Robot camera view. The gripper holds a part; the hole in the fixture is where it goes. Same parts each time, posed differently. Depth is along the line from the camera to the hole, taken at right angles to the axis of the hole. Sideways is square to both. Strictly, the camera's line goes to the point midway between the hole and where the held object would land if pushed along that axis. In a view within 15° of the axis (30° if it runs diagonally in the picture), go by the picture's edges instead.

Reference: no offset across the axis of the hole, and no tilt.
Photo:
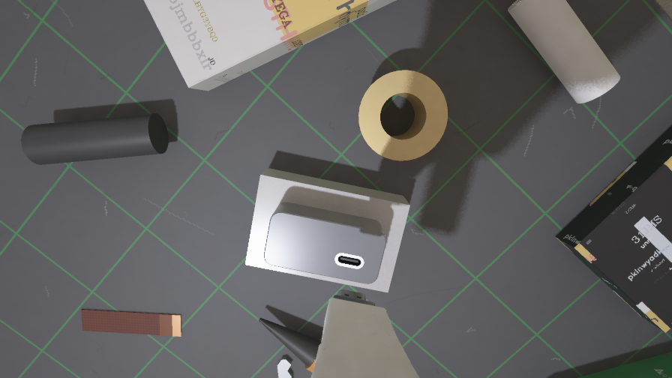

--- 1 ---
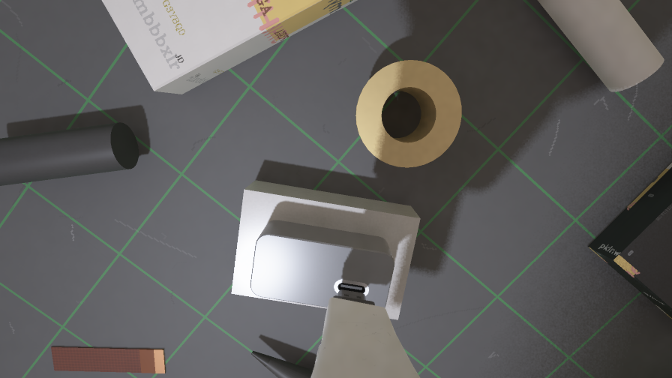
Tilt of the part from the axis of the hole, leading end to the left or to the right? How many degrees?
0°

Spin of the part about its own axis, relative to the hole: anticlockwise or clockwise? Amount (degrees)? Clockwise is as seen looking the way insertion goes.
0°

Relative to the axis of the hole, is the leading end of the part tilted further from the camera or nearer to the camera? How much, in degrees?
0°

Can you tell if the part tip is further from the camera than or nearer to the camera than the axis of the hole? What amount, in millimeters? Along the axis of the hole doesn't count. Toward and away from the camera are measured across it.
0.0 mm

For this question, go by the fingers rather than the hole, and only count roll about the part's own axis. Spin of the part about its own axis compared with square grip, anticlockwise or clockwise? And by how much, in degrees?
2° anticlockwise

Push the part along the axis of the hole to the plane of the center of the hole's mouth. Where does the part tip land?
(351, 288)

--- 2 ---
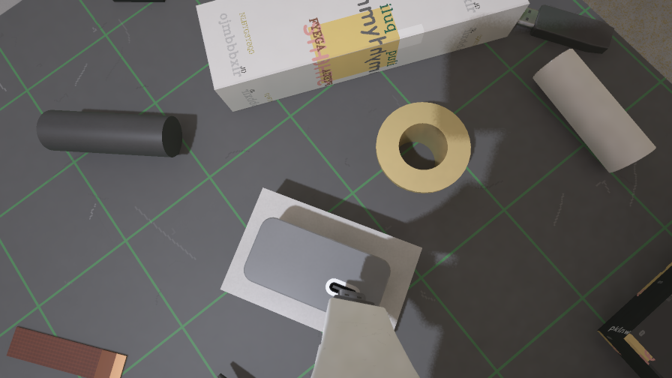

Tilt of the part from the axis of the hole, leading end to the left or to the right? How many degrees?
2° left

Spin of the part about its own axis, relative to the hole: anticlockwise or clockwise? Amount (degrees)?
8° anticlockwise

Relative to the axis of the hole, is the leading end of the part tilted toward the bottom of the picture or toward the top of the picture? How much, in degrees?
22° up

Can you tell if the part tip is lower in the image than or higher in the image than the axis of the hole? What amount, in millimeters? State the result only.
1.1 mm lower

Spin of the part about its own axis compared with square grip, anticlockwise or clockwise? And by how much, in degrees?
1° clockwise

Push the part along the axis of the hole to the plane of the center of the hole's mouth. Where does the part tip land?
(351, 294)

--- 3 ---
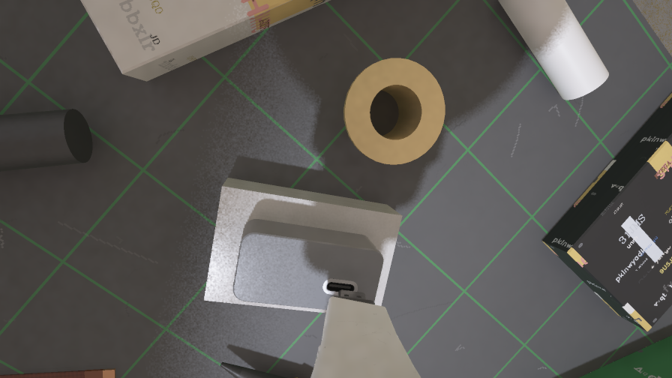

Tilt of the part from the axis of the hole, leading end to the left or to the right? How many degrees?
10° right

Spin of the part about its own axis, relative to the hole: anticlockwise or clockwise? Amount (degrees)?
5° anticlockwise

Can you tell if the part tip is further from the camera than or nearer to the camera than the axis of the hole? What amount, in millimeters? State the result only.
2.6 mm further

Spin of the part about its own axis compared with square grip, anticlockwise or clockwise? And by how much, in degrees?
5° anticlockwise

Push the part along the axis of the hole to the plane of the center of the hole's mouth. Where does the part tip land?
(350, 291)

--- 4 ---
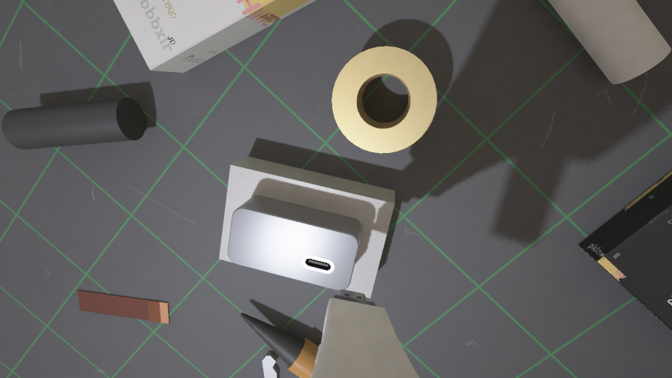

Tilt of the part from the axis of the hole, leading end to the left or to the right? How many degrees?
7° left

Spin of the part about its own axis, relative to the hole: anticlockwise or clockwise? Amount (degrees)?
0°

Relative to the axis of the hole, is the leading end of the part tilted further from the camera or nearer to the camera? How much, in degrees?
6° further

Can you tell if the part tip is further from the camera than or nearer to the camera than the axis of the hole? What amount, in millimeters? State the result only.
0.0 mm

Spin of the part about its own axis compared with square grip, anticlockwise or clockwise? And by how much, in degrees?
0°

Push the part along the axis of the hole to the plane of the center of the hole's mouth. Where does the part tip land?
(355, 276)

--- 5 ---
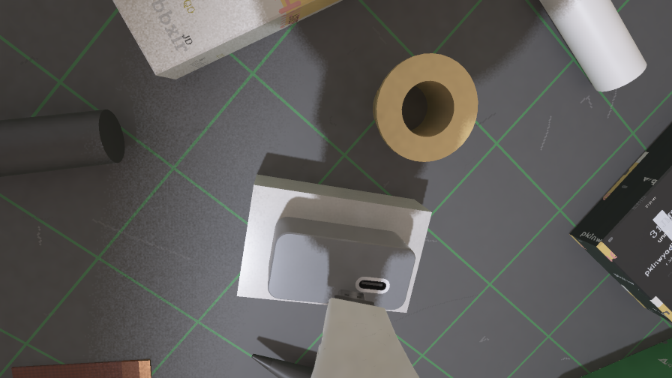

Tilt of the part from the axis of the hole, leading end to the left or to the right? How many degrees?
8° right

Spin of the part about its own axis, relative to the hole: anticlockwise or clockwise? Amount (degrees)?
1° clockwise

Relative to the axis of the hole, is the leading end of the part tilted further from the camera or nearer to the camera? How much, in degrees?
5° further

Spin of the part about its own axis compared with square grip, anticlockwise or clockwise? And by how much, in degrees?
0°

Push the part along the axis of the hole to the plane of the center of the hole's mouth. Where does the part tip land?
(350, 292)

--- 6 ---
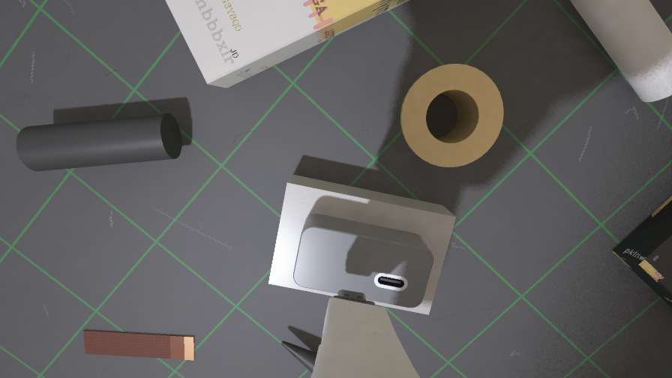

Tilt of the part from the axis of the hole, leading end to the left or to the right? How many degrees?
0°

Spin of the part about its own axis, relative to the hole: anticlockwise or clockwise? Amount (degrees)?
2° anticlockwise

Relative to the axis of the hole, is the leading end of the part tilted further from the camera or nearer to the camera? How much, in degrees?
0°

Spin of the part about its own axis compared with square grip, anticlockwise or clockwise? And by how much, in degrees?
2° anticlockwise

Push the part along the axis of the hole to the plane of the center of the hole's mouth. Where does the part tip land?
(350, 282)

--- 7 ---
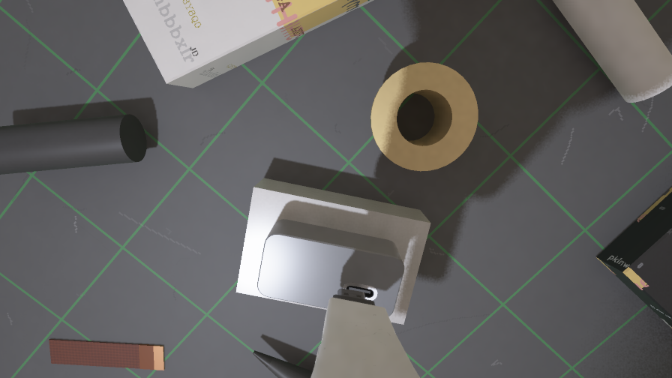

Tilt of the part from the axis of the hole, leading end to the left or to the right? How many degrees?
0°

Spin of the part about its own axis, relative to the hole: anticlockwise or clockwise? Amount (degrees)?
1° anticlockwise

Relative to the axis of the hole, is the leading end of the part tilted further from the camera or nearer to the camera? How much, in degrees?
1° nearer

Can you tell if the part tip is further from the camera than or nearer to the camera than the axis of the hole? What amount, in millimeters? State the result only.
0.9 mm nearer

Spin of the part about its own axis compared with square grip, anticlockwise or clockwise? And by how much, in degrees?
1° anticlockwise

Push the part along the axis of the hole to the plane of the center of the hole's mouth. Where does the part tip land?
(351, 289)
